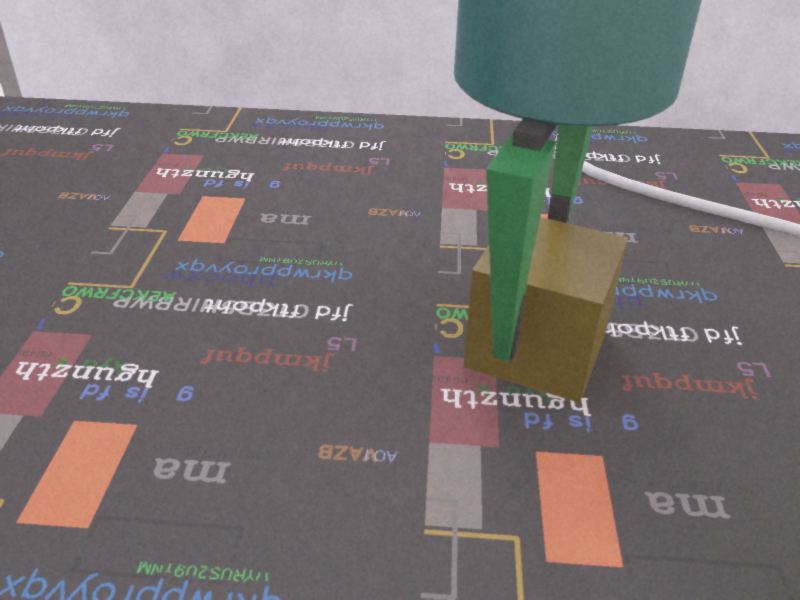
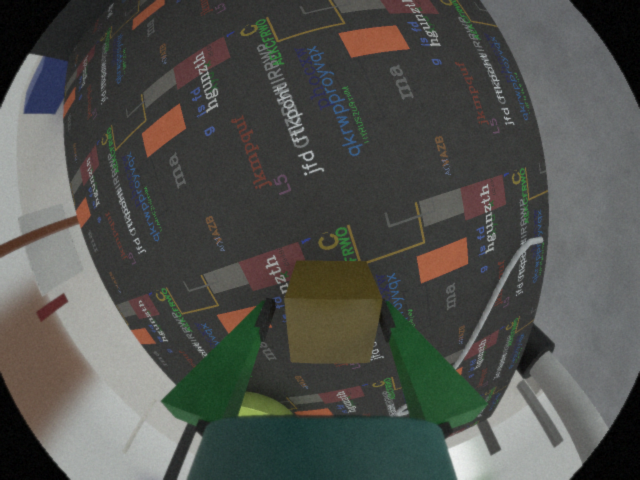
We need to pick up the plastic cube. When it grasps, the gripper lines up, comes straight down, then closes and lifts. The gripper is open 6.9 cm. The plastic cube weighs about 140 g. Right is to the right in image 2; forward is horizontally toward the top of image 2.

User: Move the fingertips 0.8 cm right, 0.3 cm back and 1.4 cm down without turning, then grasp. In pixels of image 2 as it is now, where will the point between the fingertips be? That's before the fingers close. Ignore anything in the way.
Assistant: (335, 297)

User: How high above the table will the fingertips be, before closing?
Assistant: 1.4 cm

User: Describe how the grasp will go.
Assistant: It's held firmly, and lifts cleanly.
